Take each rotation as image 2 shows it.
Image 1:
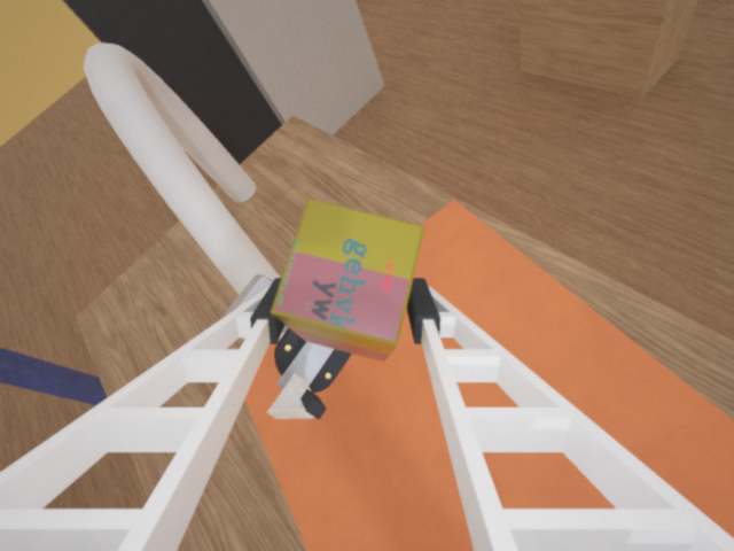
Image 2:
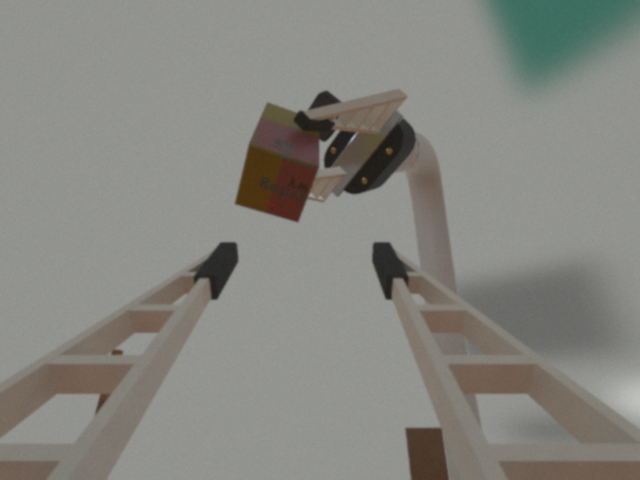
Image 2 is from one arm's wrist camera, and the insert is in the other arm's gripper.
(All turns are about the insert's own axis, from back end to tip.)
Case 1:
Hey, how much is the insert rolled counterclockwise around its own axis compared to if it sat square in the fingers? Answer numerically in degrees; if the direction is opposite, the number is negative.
+14.4

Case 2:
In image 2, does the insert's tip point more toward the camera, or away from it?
toward

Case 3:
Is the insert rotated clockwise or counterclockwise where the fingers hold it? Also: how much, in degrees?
counterclockwise, 14.4°
